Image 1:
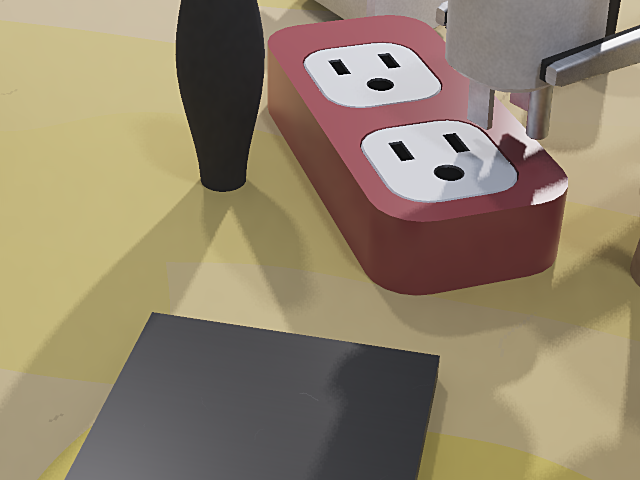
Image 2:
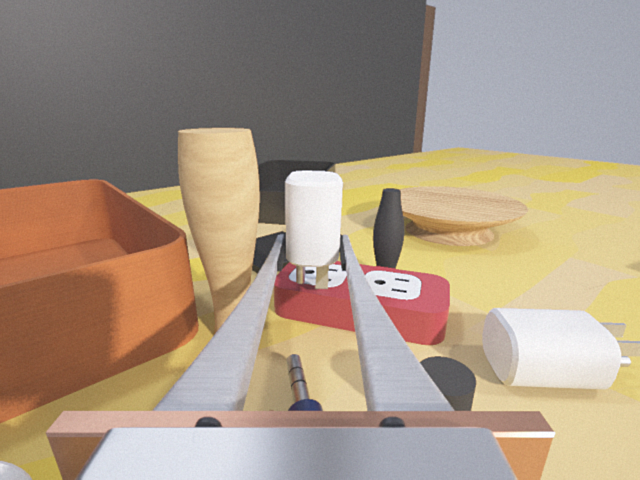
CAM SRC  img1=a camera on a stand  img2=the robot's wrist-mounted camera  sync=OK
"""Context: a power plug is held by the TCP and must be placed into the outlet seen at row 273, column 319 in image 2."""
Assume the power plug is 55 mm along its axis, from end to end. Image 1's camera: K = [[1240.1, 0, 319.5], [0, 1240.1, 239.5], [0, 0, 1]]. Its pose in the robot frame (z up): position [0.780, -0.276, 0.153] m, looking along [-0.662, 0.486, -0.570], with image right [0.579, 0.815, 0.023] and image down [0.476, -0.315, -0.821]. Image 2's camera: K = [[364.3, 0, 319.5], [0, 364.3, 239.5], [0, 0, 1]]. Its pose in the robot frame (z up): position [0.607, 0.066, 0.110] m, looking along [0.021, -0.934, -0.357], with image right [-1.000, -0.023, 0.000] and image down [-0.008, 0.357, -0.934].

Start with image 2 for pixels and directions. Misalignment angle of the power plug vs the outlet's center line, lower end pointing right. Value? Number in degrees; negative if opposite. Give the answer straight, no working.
-1.7
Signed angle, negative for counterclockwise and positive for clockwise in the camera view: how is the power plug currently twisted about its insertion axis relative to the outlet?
-18.4°
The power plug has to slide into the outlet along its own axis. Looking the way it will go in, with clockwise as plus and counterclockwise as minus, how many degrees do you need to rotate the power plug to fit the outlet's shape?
+18.4°
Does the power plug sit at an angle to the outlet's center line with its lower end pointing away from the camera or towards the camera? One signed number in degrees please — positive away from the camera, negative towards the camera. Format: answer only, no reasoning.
-1.2
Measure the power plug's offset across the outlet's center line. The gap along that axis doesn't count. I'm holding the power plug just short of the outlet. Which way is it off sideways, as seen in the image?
Left.
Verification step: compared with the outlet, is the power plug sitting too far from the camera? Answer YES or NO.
NO
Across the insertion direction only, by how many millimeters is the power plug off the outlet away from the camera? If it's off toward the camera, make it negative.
-18.9 mm
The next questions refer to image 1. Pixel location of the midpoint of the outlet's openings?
[438, 158]
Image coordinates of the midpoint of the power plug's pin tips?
[517, 125]
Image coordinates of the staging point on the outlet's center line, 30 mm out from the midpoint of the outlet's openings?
[449, 28]
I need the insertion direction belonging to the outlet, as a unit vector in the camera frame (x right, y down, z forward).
[-0.02, 0.82, 0.57]
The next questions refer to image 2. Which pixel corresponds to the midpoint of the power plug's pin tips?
[311, 282]
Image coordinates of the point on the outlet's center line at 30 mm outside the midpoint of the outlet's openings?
[319, 223]
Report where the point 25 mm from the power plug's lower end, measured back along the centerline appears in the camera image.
[312, 237]
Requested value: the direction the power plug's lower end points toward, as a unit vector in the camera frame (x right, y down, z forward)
[-0.03, 0.94, 0.34]
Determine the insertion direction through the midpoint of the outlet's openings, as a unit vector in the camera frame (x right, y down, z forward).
[0.00, 0.93, 0.36]
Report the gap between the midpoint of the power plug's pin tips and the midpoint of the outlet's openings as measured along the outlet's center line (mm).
3.8
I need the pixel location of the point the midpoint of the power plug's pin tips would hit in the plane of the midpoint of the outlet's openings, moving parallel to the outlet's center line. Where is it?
[311, 289]
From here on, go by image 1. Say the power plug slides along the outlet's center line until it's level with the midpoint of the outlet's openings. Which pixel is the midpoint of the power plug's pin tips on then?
[515, 140]
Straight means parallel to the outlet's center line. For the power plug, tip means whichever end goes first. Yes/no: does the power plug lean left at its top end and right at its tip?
yes
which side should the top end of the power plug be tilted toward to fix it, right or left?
right
